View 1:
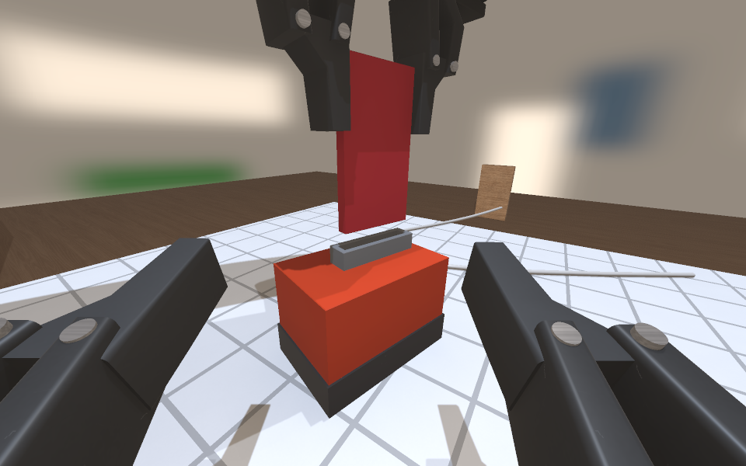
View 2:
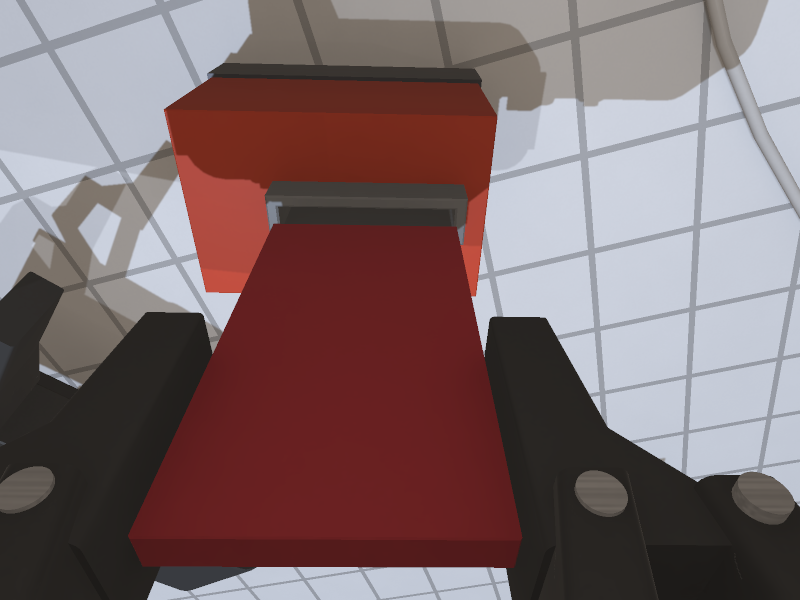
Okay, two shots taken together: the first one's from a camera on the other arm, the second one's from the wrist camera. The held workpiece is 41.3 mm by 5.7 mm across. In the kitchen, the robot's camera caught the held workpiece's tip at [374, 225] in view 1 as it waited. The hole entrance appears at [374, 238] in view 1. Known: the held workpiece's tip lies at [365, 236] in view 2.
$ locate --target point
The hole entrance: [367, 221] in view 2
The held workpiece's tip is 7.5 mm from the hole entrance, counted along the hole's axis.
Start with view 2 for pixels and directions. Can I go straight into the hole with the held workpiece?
Yes. It's lined up and straight, so guide it straight in.

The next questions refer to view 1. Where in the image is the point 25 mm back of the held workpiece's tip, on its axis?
[375, 177]

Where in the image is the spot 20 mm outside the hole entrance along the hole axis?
[374, 201]

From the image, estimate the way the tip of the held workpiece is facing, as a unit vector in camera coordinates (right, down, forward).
[-0.02, 0.94, 0.33]

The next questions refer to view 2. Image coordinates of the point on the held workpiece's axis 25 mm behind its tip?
[358, 296]

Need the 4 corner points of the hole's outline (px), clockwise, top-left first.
[277, 207], [455, 210], [453, 235], [280, 232]

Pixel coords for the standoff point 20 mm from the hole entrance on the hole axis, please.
[362, 263]

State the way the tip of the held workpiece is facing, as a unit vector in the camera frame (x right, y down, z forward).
[-0.01, -0.56, 0.83]

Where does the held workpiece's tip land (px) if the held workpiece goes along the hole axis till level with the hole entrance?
[367, 222]

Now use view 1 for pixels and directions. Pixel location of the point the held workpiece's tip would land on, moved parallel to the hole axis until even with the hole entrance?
[374, 238]

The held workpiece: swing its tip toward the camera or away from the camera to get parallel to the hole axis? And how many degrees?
0°
